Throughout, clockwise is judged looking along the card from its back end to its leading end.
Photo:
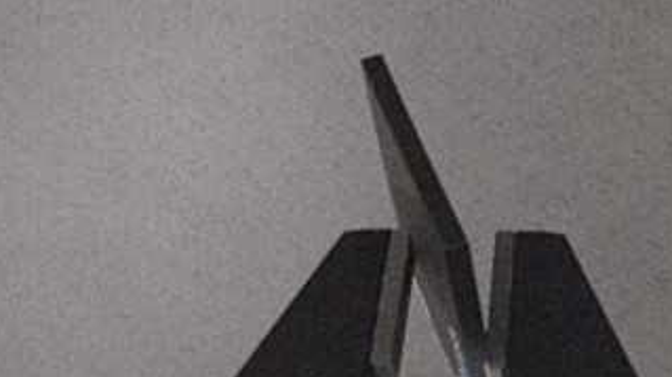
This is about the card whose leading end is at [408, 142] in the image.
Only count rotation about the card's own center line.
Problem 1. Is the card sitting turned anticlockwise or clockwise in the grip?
clockwise
